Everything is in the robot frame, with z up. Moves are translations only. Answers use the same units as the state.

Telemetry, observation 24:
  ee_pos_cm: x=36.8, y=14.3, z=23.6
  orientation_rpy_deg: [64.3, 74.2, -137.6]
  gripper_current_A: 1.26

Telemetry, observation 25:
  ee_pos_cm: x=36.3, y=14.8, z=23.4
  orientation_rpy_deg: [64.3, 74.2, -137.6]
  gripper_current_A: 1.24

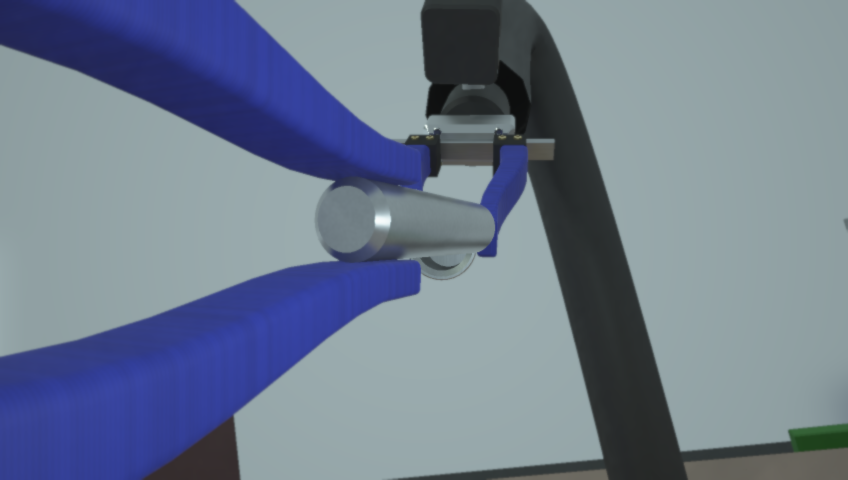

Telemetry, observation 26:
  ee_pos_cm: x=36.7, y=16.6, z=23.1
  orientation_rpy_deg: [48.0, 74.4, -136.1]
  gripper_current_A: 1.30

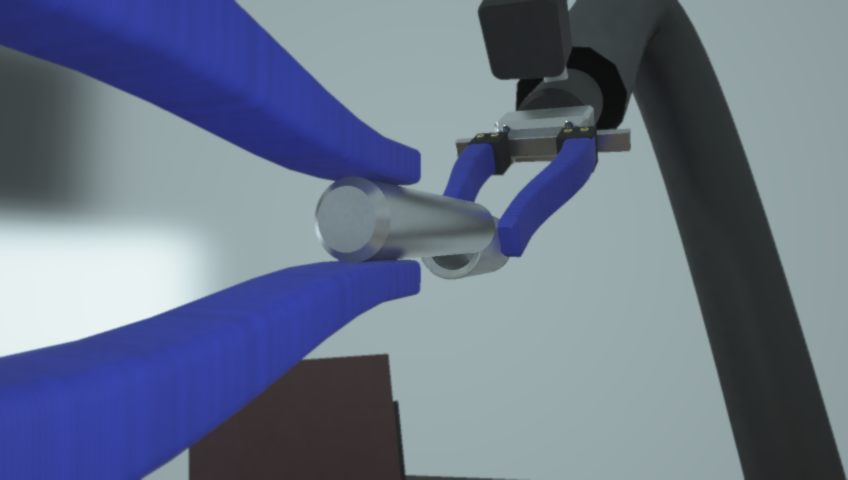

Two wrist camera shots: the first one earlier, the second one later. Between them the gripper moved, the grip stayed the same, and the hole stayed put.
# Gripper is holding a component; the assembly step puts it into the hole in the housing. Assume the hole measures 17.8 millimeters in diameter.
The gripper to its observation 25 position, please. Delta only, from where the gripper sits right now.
x=-0.4, y=-1.8, z=0.3
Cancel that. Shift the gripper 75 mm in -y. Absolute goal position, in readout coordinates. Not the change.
x=36.7, y=9.1, z=23.1
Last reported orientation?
[48.0, 74.4, -136.1]
